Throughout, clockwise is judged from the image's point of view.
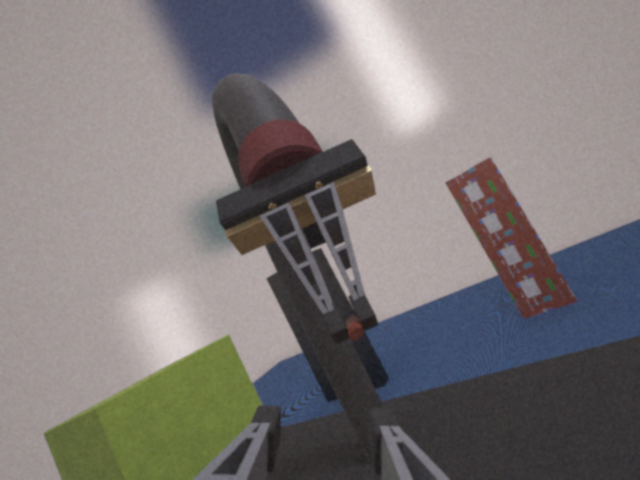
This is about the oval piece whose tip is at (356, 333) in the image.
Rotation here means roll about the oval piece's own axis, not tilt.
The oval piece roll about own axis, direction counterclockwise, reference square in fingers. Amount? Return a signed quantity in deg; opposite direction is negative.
17.2
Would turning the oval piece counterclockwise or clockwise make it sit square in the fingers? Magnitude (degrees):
clockwise, 17.2°
